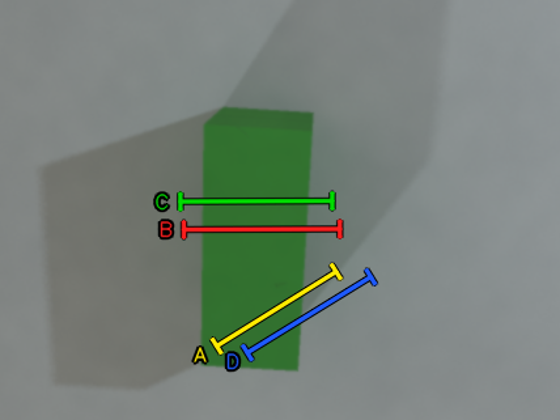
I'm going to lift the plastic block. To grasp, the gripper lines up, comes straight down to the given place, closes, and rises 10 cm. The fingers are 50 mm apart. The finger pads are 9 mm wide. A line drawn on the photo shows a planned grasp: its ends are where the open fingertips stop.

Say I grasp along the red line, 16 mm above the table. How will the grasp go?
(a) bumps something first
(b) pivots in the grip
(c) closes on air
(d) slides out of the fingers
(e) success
e
